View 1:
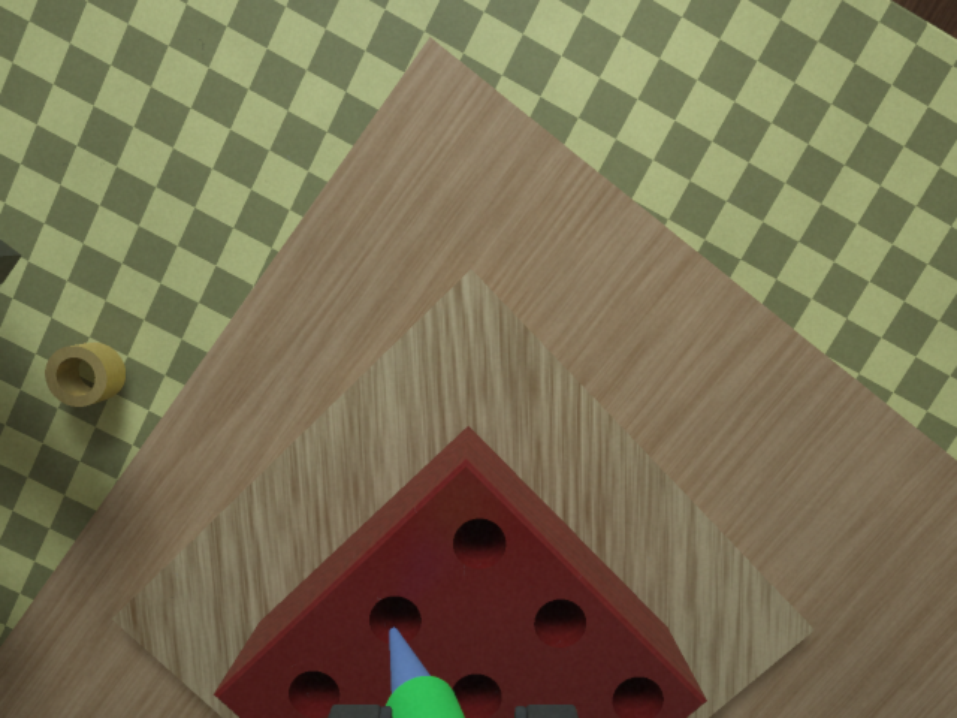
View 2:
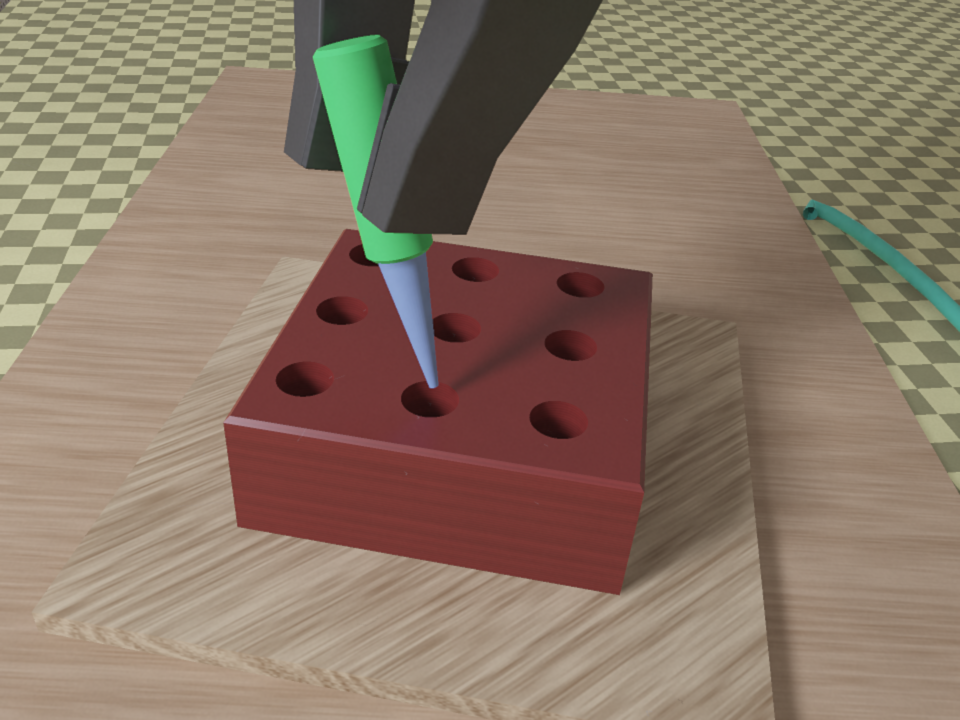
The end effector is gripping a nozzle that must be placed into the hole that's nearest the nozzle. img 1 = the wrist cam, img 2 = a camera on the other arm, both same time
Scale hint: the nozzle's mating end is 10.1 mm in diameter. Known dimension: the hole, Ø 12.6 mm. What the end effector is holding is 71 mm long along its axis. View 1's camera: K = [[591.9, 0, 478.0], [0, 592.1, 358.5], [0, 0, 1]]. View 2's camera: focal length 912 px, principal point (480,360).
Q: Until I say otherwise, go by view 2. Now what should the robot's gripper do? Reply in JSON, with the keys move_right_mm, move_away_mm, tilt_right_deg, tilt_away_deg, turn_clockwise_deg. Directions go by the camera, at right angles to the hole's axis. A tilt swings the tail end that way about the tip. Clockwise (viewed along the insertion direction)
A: {"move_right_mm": -0.7, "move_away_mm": -0.5, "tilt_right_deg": 15, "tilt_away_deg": -11, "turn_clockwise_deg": 0}
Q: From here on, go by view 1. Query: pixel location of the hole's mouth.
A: (395,620)
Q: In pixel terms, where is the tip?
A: (393,632)
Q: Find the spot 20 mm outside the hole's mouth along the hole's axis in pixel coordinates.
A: (381,676)
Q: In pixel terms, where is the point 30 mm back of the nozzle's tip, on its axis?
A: (418,707)
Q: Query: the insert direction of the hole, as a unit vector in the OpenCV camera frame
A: [0.00, -0.14, 0.99]
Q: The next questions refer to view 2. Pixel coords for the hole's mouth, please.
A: (430,398)
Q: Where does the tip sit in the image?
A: (433,385)
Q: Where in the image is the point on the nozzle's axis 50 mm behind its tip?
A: (377,157)
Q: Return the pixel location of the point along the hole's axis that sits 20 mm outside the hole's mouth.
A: (433,322)
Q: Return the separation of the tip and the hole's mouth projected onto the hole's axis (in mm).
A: 3.2 mm
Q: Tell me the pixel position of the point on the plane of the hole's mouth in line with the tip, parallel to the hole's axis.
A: (433,397)
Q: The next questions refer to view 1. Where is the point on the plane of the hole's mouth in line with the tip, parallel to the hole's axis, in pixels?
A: (395,624)
